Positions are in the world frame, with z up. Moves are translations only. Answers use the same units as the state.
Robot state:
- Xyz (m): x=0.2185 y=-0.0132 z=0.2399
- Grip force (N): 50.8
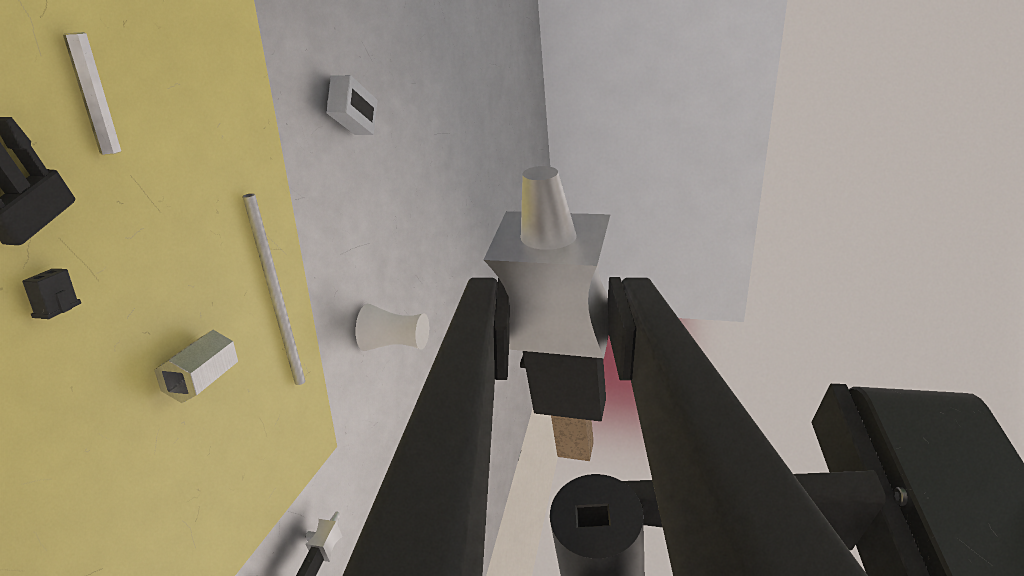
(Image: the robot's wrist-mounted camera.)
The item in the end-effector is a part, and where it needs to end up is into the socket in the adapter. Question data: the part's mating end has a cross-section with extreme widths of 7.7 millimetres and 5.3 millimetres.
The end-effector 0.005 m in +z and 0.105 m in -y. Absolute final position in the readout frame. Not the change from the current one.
x=0.2185 y=-0.1182 z=0.2449
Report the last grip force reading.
50.8 N
